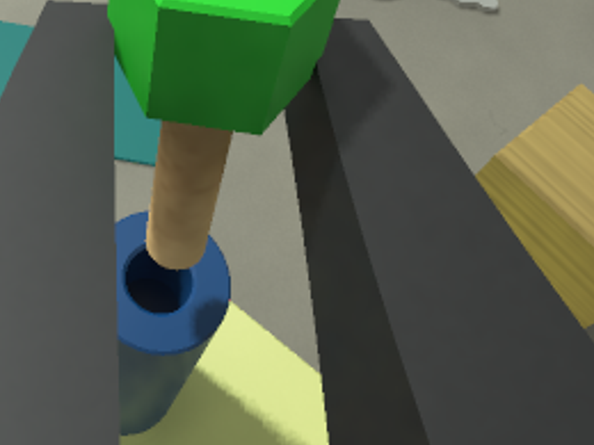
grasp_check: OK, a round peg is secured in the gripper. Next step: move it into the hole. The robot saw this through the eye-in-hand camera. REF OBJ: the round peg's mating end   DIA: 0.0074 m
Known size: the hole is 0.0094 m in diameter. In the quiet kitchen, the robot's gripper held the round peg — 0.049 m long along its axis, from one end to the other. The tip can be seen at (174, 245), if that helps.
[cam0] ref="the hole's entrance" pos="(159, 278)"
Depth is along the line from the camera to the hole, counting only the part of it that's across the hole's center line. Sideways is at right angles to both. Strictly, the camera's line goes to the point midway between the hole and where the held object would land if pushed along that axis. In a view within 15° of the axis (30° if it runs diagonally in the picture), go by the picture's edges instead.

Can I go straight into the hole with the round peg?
No. Swing the round peg's tail end 5.1° right and 5.8° towards the camera, pivoting on its tip. Move the round peg 0.7 mm away from the camera. Then guide it straight in.

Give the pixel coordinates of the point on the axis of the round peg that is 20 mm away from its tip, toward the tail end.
(192, 149)

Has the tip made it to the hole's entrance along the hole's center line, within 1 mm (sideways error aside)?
No

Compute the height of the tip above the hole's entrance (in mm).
13.7

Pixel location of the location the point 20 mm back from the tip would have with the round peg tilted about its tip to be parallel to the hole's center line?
(202, 171)

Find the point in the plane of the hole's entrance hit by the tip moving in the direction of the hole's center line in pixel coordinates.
(160, 283)
